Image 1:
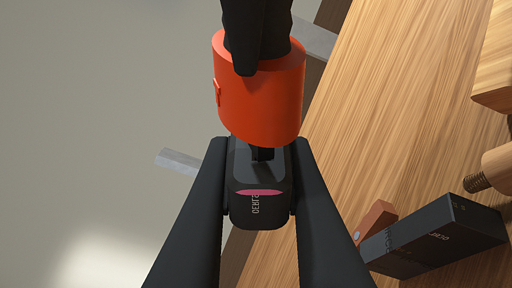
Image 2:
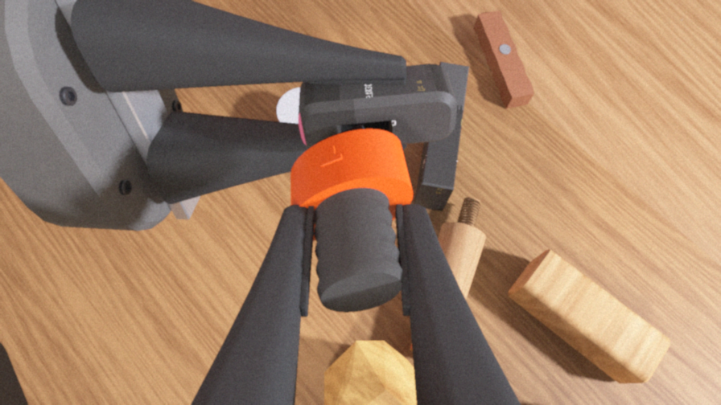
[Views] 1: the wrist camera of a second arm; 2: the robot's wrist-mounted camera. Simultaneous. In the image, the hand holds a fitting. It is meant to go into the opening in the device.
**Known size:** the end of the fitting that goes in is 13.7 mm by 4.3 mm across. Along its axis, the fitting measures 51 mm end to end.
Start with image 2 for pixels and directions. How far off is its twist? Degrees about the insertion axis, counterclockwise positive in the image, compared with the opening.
+19

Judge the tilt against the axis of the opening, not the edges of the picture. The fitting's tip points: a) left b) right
a

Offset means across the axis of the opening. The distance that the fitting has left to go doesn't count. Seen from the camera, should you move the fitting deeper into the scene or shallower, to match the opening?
Deeper

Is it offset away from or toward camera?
Toward

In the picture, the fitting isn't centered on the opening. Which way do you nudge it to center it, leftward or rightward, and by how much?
Rightward, 6.5 mm

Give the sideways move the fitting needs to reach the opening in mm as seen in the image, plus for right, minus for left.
+6.5 mm

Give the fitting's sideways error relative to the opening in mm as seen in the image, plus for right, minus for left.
-6.5 mm

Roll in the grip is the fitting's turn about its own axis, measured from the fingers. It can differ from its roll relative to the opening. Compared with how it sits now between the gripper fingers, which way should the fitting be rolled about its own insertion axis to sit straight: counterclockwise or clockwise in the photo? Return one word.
clockwise
